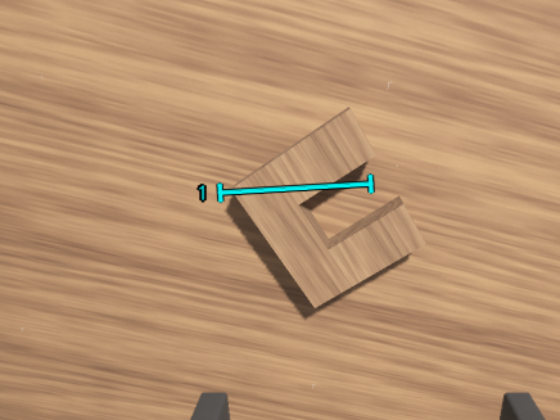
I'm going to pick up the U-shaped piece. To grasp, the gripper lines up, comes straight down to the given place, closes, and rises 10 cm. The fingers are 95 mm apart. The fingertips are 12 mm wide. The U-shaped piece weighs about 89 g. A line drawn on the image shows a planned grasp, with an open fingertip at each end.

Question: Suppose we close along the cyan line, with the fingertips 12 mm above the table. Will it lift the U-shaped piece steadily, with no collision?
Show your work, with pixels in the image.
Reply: Open fingertips: (220, 192) and (370, 183)
Way in: clear.
The fingers overlap it by 13 mm from their tips.
Width at the pads: 47 mm
Once gripped, the pads press on it about 20° from head-on.
Weight: about 89 g
Center of mass: (325, 216), 29 mm horizontally from the middle of where it's gripped
The pads can hold that.
Answer: Yes
